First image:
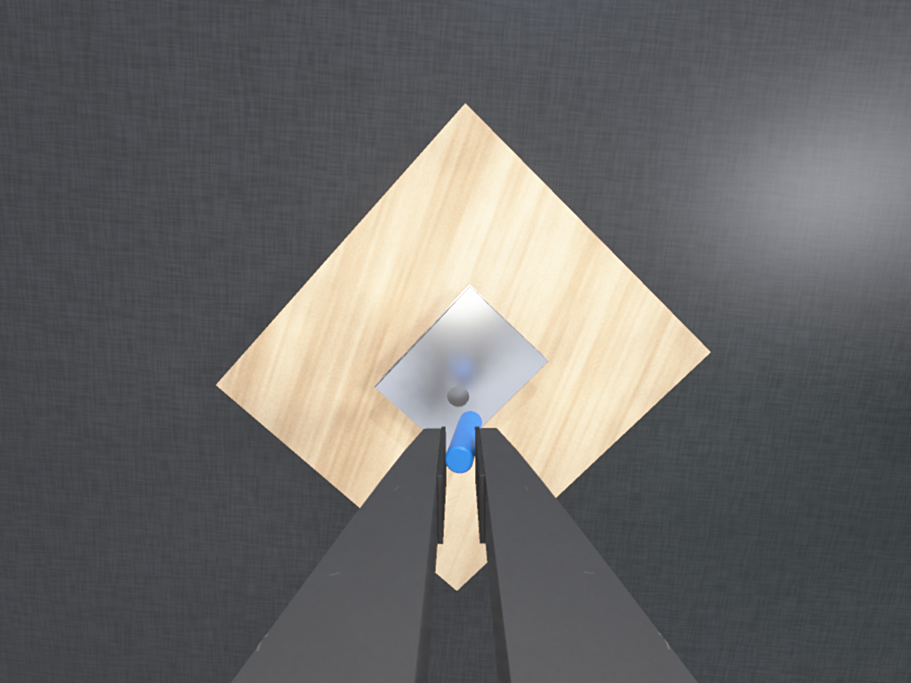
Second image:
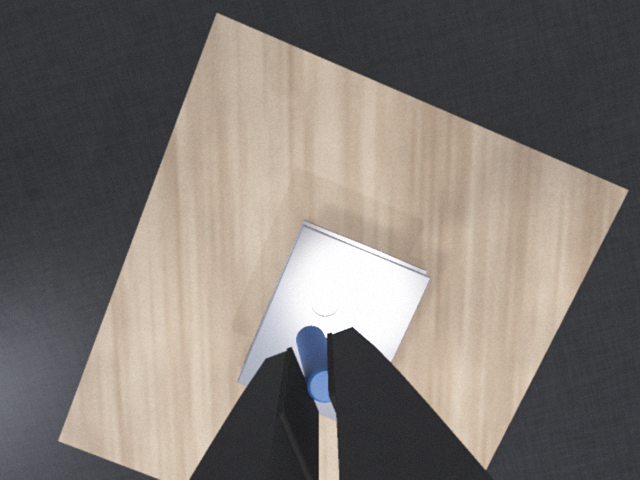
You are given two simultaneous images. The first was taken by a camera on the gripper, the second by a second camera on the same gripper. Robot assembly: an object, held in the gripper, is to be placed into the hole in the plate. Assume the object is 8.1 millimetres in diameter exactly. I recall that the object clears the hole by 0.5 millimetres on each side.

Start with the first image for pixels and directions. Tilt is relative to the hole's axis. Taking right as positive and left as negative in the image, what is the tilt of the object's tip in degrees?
6.9°
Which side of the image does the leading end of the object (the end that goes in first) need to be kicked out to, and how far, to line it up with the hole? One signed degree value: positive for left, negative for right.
6.9°
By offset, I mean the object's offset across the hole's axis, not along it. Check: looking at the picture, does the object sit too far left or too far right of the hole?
Too far right
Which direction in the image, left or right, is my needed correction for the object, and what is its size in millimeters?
Left, 4.4 mm
